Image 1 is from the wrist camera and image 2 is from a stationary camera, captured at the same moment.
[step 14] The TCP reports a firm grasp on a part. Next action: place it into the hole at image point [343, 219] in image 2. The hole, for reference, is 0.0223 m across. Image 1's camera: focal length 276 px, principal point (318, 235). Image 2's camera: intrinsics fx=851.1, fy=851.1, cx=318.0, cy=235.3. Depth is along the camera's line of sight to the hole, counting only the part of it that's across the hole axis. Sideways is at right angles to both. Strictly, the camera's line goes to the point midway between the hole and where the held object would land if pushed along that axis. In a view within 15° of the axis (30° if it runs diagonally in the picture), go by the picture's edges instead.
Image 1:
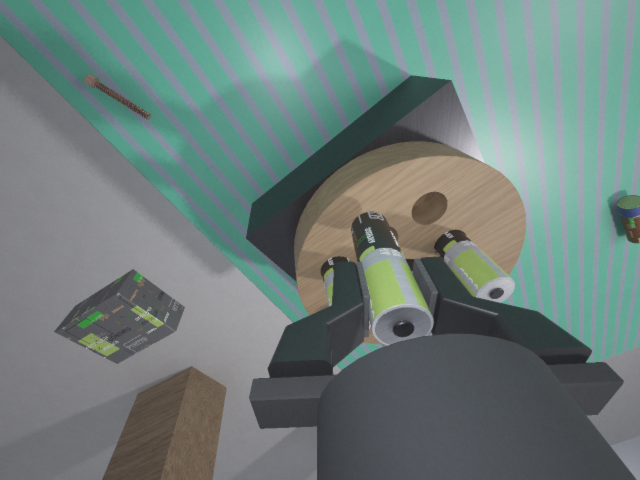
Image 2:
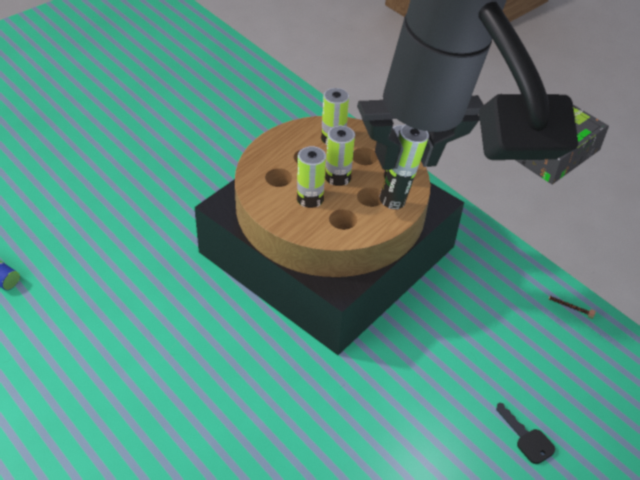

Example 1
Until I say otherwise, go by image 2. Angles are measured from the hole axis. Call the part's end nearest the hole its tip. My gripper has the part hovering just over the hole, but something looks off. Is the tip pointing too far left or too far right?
Too far left.
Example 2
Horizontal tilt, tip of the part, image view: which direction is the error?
Left
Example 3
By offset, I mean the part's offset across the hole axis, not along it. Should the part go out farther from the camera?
No
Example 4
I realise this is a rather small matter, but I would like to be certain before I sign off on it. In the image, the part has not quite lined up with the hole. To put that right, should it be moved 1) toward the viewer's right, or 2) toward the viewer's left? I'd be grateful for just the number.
2
